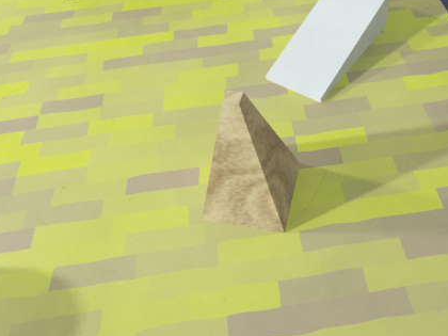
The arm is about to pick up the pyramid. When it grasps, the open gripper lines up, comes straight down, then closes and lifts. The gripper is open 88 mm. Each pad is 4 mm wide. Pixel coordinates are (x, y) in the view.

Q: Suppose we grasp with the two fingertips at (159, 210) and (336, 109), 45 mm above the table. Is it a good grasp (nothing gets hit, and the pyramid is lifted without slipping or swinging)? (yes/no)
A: no
